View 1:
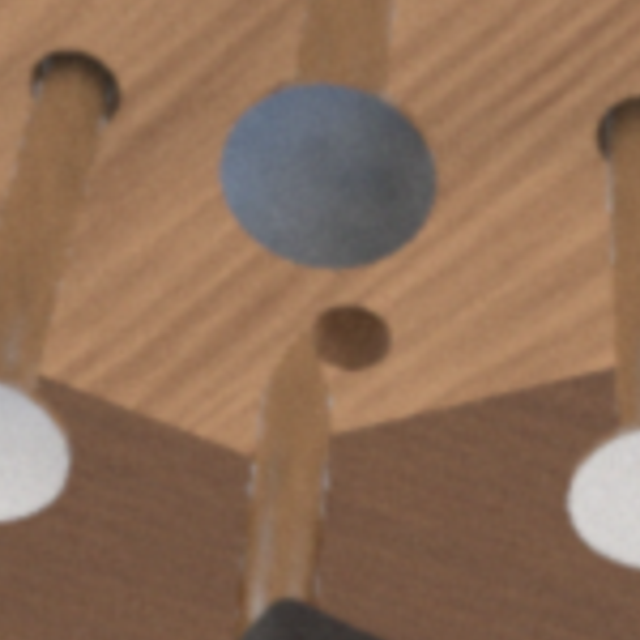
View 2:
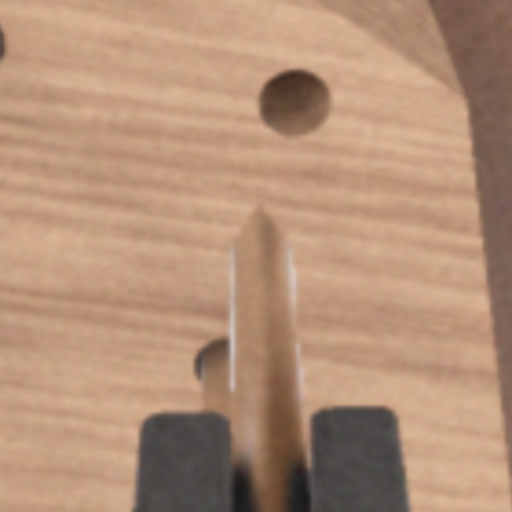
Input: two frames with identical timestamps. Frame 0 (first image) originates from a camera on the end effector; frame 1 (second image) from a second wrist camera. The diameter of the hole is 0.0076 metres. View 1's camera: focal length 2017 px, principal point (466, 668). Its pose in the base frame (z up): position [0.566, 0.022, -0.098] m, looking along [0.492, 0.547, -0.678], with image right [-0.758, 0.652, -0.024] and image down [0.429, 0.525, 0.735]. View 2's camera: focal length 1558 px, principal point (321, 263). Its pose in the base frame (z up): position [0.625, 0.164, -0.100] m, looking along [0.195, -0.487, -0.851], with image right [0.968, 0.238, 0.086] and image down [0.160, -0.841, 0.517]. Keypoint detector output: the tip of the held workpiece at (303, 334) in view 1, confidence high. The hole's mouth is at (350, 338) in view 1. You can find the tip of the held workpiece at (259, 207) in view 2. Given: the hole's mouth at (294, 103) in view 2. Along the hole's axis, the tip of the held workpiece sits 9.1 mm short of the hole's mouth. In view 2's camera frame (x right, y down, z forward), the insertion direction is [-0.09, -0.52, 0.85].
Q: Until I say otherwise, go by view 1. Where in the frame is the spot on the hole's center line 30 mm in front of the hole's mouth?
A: (327, 570)

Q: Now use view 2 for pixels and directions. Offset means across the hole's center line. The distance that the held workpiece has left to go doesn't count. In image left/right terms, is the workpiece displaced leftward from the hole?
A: Yes

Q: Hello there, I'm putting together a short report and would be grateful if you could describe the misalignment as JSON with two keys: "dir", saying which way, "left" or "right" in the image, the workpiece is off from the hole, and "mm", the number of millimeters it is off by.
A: {"dir": "left", "mm": 4.9}

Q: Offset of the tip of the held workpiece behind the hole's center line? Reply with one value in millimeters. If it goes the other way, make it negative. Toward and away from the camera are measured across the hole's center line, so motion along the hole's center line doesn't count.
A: 6.4

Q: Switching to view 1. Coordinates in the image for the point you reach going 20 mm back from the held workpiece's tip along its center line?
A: (287, 489)

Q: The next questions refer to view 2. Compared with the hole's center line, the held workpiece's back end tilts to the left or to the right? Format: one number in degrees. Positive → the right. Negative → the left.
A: -2

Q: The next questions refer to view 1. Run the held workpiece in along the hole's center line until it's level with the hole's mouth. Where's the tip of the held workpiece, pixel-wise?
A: (311, 270)

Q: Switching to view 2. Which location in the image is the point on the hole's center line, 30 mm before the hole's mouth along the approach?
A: (319, 255)

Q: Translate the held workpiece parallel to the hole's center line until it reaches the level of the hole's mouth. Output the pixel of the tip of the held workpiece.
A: (255, 165)

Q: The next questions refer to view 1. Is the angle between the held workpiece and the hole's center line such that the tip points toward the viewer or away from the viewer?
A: away

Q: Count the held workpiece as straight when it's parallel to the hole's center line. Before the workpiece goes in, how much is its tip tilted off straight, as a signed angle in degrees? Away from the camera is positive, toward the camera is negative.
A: +2°
